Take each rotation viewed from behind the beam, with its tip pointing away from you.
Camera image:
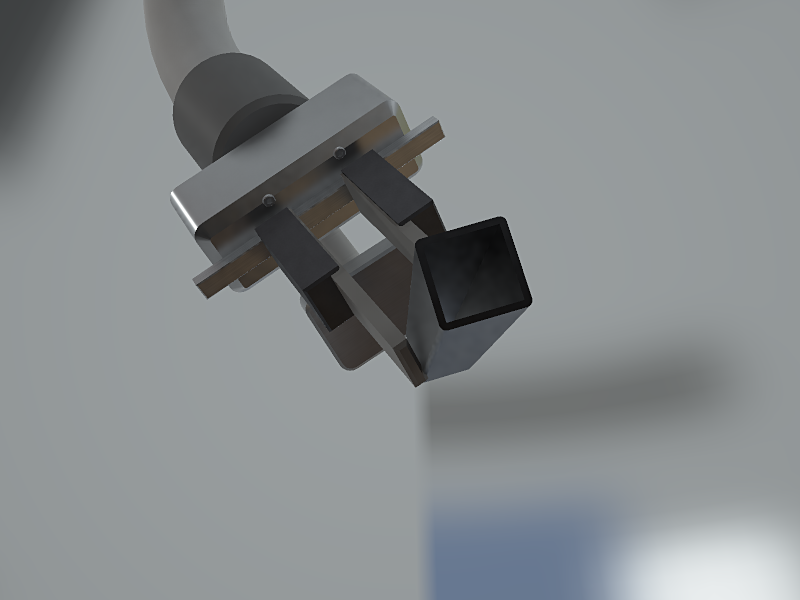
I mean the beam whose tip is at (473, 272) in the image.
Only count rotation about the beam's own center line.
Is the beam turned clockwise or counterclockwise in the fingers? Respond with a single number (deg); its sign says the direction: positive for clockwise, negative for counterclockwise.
-19
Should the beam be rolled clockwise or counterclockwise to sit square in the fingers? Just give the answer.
Clockwise
